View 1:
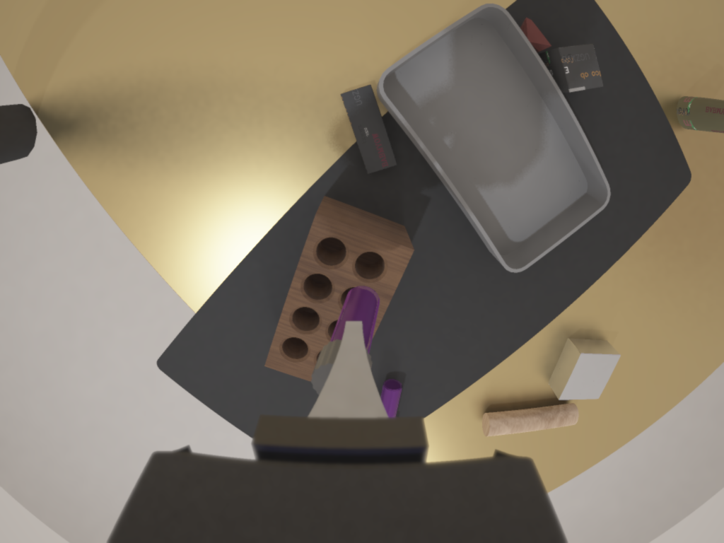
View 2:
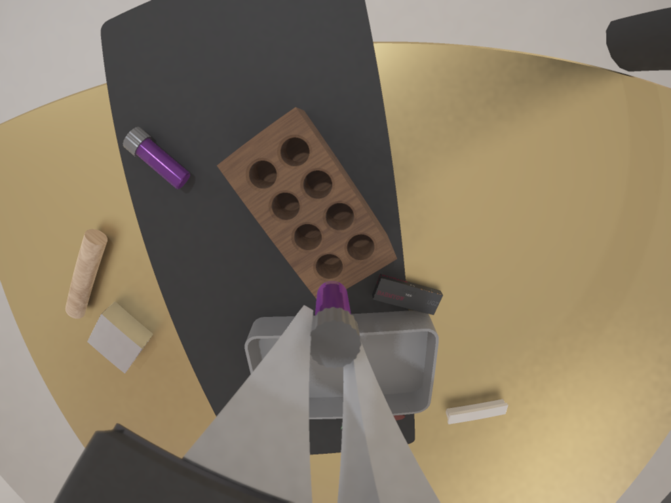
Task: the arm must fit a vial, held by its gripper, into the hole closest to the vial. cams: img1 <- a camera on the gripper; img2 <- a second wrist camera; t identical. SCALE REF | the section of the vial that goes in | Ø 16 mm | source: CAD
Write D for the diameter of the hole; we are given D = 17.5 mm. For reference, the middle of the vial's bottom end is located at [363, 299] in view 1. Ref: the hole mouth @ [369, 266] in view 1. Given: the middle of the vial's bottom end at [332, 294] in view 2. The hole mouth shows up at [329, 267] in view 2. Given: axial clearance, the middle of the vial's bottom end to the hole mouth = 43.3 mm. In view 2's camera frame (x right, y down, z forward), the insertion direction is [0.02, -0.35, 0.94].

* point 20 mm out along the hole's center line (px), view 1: [370, 280]
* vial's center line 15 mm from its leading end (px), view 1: [358, 316]
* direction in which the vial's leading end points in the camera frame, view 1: [0.16, -0.43, 0.89]
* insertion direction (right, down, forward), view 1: [0.00, -0.37, 0.93]
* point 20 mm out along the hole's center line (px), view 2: [328, 281]
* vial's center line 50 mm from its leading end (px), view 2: [333, 334]
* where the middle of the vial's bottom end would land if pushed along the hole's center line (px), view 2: [333, 263]
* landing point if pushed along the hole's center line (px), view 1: [362, 266]
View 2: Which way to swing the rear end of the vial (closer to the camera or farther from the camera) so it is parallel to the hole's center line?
farther
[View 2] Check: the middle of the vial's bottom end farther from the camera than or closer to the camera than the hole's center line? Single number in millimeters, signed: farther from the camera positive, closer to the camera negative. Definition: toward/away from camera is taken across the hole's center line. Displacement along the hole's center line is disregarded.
-3
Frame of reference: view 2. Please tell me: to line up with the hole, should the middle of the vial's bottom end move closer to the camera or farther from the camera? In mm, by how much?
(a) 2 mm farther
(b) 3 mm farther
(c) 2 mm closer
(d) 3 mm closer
b
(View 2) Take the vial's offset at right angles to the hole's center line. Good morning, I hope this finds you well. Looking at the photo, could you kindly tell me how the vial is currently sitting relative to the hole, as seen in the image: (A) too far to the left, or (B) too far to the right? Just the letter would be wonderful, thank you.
B
